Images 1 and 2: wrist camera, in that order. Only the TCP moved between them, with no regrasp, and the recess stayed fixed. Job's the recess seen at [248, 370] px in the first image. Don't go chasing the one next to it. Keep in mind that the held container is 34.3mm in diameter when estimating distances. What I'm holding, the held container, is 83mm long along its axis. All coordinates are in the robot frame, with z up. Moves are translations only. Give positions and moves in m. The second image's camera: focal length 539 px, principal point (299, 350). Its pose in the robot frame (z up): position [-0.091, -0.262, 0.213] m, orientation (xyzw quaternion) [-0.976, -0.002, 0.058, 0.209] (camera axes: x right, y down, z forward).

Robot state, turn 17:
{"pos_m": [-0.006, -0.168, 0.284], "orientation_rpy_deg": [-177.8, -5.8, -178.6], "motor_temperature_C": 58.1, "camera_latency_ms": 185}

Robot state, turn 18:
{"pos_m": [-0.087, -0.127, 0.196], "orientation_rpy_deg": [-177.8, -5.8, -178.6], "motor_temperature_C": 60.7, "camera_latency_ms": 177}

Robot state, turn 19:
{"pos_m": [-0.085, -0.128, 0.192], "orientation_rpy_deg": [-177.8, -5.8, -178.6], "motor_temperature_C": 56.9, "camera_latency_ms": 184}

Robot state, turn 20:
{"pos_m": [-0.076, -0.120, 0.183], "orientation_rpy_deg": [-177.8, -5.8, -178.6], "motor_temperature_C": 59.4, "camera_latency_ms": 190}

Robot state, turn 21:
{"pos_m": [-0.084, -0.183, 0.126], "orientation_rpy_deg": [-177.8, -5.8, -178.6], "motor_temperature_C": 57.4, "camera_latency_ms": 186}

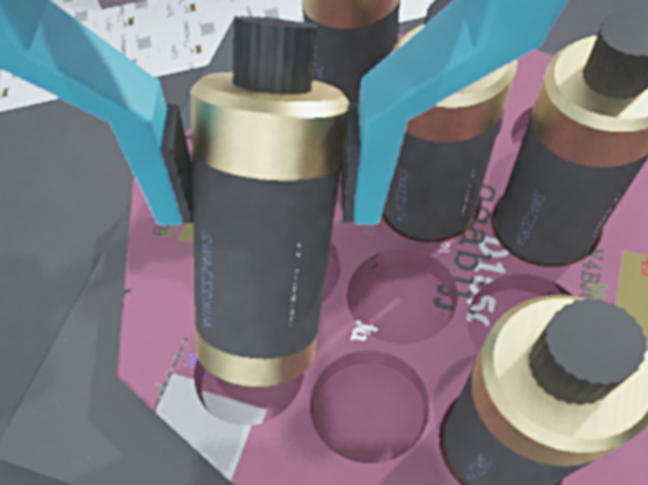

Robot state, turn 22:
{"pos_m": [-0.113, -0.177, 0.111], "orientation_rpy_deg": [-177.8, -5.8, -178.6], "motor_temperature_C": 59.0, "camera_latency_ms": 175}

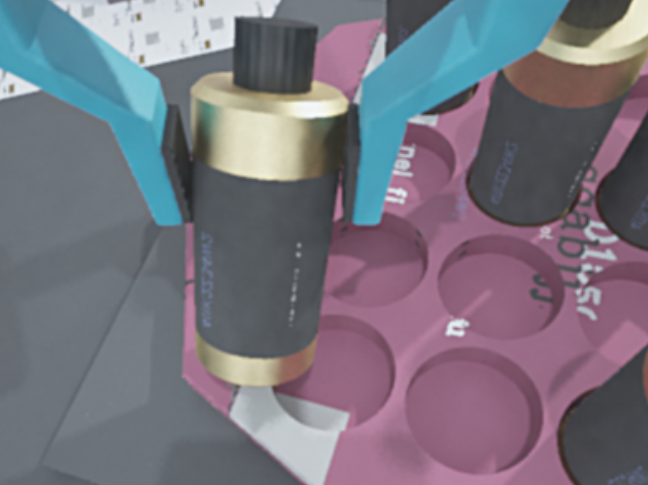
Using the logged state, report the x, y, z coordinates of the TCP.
[-0.113, -0.177, 0.111]

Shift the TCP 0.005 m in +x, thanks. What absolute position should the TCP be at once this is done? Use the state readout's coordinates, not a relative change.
[-0.108, -0.177, 0.111]
